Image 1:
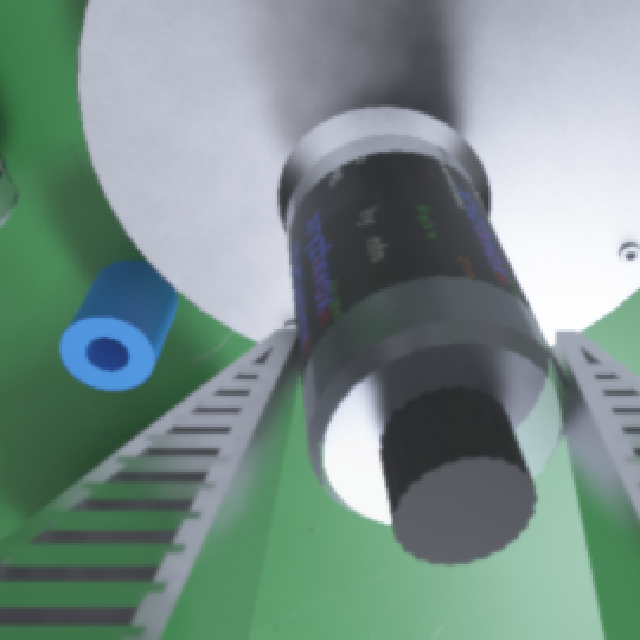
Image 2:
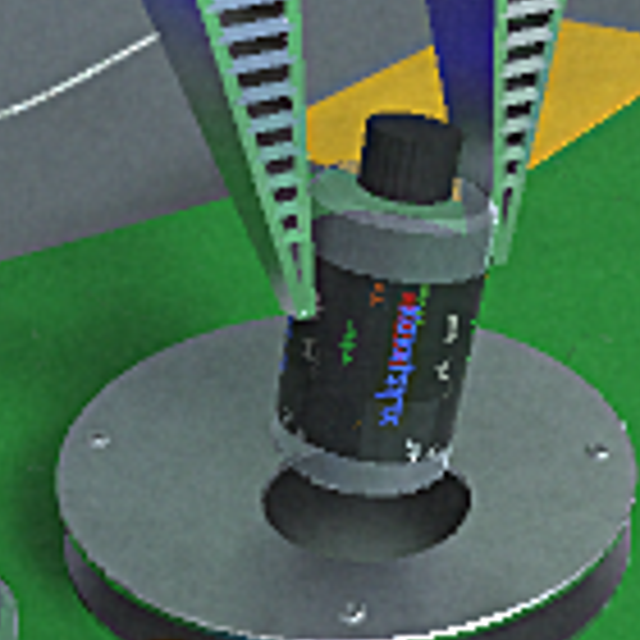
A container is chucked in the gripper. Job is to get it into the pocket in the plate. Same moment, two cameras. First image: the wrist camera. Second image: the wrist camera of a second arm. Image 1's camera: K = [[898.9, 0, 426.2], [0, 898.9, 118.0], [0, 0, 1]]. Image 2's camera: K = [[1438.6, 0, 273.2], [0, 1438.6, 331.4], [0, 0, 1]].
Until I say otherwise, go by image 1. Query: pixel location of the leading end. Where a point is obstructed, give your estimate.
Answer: (381, 215)

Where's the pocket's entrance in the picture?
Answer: (384, 204)

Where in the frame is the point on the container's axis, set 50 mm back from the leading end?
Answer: (434, 400)

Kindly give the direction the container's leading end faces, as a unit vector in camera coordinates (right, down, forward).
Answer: [-0.19, -0.42, 0.89]

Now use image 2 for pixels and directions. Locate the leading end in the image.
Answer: (358, 454)

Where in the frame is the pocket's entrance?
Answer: (365, 495)

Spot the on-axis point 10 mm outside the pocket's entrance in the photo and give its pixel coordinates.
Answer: (365, 455)

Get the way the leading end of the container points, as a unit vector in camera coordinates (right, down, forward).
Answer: [-0.13, 0.90, 0.41]

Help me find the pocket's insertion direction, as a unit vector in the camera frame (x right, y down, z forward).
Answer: [0.04, 0.87, 0.49]

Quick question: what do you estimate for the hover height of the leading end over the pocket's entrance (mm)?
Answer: 8.6 mm

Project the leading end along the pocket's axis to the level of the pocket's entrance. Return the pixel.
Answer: (358, 488)

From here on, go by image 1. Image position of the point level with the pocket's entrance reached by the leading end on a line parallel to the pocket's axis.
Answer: (383, 192)

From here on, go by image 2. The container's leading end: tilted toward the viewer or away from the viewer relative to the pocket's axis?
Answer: Toward

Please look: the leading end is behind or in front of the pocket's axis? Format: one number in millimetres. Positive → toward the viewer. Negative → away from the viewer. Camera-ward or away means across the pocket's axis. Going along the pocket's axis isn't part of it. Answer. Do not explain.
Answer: -2.4

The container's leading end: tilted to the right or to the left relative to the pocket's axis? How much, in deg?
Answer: Left, 10 deg

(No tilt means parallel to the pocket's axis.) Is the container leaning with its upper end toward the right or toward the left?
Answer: Its upper end is leaning toward the right.

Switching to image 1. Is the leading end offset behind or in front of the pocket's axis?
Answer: In front

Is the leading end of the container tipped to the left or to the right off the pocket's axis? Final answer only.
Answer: Left

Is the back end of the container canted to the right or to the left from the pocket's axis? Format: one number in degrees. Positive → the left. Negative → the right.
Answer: -11
